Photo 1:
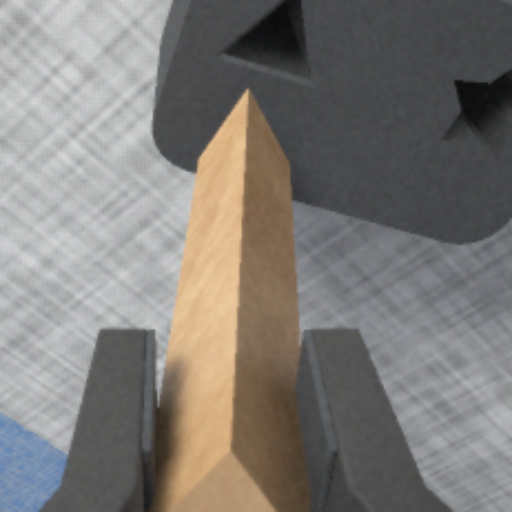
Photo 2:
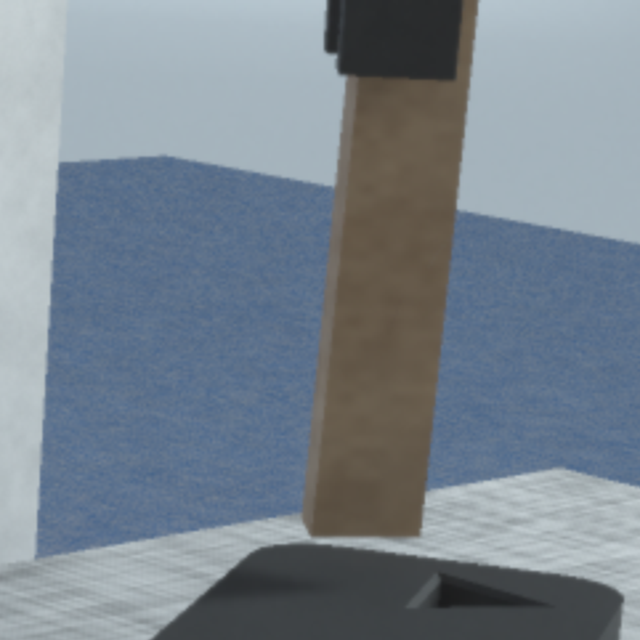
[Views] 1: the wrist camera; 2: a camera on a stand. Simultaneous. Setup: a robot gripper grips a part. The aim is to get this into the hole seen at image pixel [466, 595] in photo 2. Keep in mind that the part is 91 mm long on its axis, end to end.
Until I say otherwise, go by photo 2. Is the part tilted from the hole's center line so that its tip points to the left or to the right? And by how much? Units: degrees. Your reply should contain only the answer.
1° left

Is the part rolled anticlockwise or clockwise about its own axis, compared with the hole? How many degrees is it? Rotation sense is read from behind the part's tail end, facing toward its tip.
17° anticlockwise

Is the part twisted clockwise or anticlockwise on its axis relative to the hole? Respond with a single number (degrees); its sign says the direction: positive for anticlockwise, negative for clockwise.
17

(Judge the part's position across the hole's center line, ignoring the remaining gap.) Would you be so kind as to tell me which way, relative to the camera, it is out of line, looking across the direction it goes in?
Away from the camera

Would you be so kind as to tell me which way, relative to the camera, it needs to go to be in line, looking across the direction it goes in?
Toward the camera

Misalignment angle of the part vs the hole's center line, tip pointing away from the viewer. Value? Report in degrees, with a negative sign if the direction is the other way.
-5

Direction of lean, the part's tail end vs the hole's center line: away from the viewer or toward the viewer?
Away

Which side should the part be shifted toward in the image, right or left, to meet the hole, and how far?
Right, 18.9 mm

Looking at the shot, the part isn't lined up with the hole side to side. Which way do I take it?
Right
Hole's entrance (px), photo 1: (278, 43)
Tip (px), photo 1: (245, 137)
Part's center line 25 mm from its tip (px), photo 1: (242, 197)
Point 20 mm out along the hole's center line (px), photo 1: (289, 83)
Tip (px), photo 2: (344, 531)
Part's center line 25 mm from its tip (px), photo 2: (361, 365)
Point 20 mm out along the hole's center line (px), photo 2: (479, 463)
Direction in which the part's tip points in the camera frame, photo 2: [-0.08, 0.98, 0.18]
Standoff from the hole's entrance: 7.2 mm
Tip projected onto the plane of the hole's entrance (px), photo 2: (340, 577)
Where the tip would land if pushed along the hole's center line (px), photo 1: (243, 122)

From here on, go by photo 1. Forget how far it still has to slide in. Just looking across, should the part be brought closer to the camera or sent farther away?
closer
